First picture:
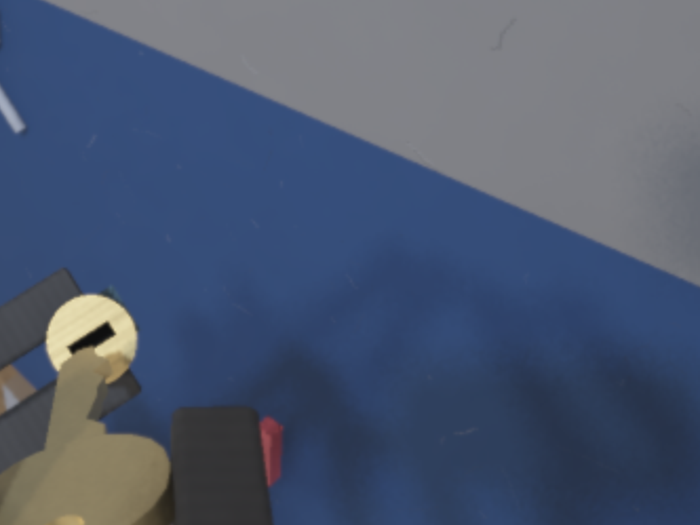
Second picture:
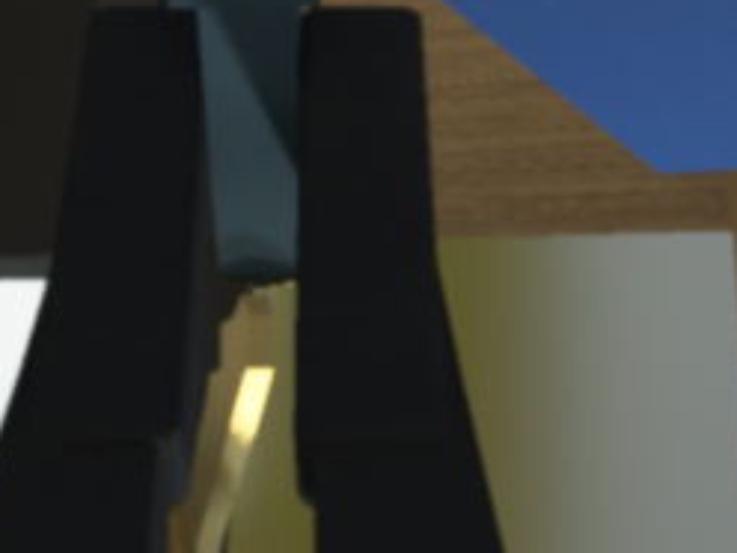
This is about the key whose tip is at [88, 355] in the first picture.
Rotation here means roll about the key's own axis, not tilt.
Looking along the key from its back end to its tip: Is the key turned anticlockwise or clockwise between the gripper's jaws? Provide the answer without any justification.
Anticlockwise

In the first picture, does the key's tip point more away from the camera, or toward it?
Away
